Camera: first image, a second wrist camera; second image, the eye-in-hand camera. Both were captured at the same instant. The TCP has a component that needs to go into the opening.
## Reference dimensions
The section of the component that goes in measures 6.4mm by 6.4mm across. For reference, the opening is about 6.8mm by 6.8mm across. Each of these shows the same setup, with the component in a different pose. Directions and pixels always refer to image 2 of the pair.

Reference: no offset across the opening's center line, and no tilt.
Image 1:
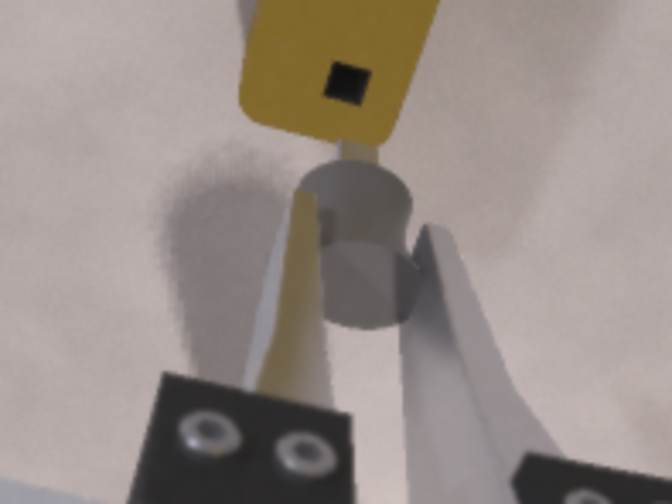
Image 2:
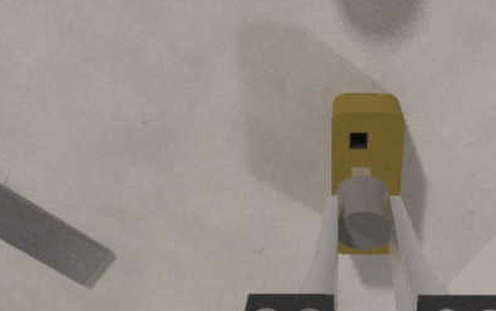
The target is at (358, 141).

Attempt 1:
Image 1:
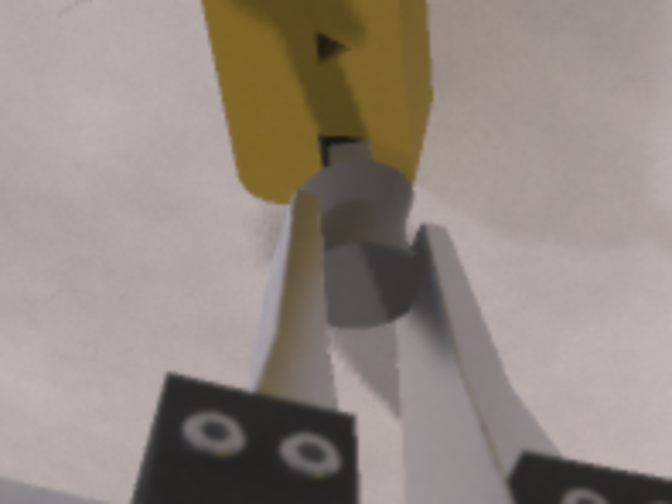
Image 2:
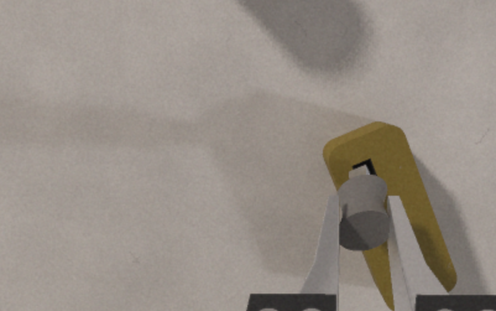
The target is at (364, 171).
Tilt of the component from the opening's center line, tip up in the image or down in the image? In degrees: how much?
19° up
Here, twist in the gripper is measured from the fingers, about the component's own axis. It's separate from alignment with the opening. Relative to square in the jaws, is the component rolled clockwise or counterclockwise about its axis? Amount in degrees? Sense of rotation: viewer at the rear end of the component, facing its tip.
25° counterclockwise
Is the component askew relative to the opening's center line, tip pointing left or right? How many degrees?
7° right
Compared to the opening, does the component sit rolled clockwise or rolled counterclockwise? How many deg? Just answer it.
4° counterclockwise
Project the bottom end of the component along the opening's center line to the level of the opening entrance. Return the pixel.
(360, 174)

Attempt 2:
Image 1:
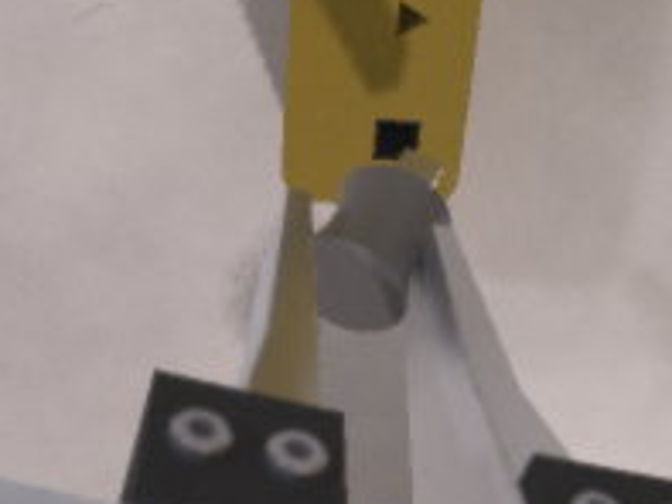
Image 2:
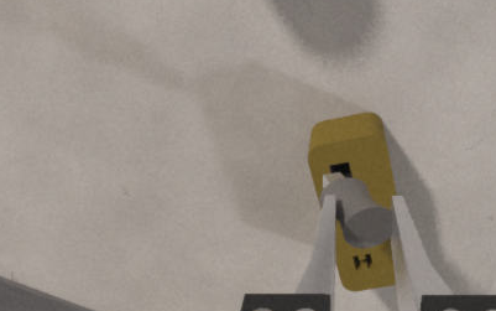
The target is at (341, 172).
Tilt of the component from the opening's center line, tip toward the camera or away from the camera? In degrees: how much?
5° away
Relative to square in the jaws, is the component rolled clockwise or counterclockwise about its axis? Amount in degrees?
1° counterclockwise
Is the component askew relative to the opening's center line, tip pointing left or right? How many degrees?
20° left
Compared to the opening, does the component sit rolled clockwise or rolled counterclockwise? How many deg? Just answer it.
13° clockwise
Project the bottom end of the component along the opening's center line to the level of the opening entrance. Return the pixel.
(331, 171)

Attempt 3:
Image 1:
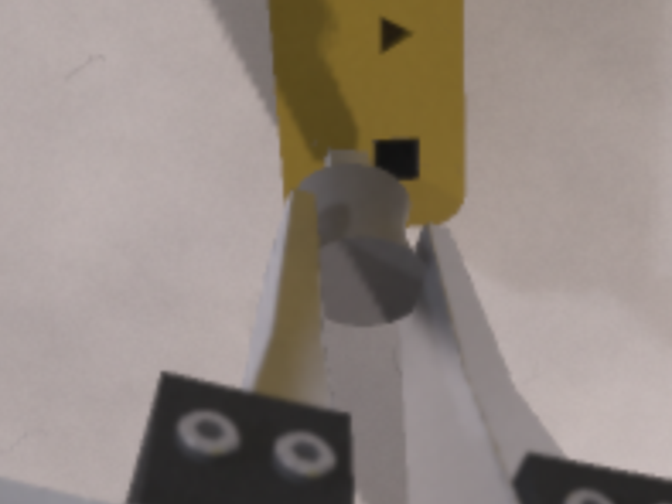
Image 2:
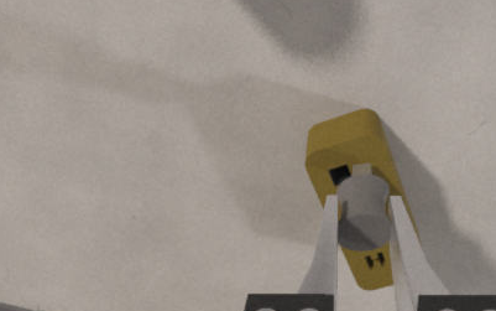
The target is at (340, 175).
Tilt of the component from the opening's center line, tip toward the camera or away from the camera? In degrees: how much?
1° toward
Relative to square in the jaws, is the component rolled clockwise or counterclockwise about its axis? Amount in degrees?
11° counterclockwise
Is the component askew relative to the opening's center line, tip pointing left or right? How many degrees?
2° right
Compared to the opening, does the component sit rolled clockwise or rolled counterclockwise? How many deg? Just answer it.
9° clockwise
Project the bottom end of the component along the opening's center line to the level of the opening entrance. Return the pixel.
(362, 168)
